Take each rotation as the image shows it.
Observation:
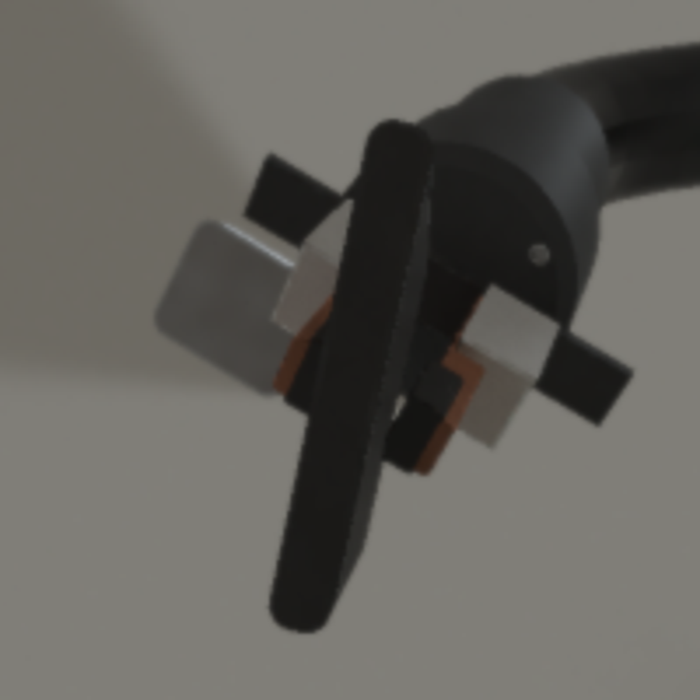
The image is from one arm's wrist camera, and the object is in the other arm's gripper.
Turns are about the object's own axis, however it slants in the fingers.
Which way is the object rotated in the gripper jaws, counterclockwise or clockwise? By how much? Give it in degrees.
counterclockwise, 17°
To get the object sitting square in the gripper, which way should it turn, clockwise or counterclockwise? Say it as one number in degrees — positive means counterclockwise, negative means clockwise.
-17
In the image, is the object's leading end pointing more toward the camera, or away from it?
toward
